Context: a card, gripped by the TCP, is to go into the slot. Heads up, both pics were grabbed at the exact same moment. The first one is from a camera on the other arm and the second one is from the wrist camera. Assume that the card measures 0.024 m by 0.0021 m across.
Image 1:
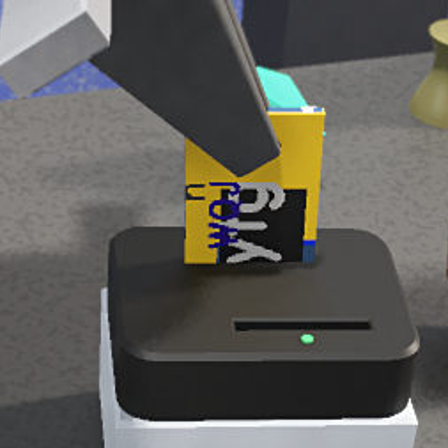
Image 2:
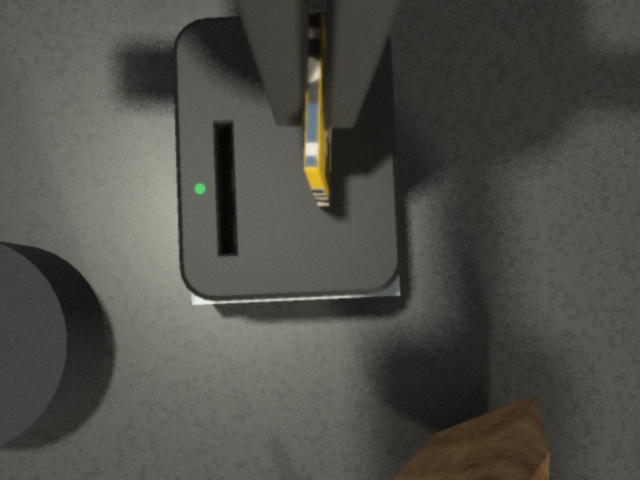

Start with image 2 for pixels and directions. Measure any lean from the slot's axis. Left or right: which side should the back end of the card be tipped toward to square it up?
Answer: Right
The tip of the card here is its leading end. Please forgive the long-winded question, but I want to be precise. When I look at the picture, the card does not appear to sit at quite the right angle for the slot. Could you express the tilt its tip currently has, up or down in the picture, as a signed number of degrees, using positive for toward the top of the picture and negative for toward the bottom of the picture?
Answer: -3°
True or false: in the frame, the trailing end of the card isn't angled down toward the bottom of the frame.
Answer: True
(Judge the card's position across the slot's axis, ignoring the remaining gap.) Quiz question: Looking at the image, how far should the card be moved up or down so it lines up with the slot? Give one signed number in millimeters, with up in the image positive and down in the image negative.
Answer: -8.2 mm
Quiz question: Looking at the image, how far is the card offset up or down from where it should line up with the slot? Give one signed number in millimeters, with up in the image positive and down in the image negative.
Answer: +8.2 mm
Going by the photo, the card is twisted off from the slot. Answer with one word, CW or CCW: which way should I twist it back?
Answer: CCW
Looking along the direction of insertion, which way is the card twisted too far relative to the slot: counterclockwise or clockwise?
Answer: clockwise
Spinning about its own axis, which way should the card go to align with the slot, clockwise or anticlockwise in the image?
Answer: It should go anticlockwise.
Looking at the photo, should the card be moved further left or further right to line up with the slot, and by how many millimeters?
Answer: Further left, 18.7 mm
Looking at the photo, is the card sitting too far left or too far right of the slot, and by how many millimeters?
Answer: Too far right, 18.7 mm
